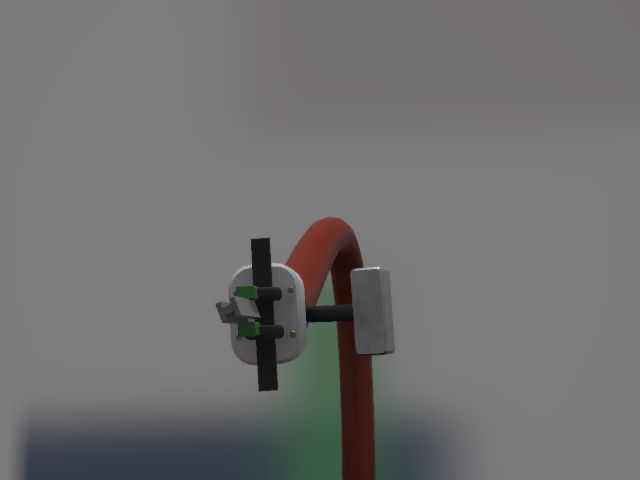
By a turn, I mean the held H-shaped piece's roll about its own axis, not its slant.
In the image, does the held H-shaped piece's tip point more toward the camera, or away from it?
Toward

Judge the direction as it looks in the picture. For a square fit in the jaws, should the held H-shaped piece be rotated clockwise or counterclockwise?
Clockwise

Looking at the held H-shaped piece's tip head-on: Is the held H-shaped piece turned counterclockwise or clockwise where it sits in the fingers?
Counterclockwise

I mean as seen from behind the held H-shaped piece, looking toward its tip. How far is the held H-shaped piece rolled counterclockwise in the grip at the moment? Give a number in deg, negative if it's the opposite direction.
-18
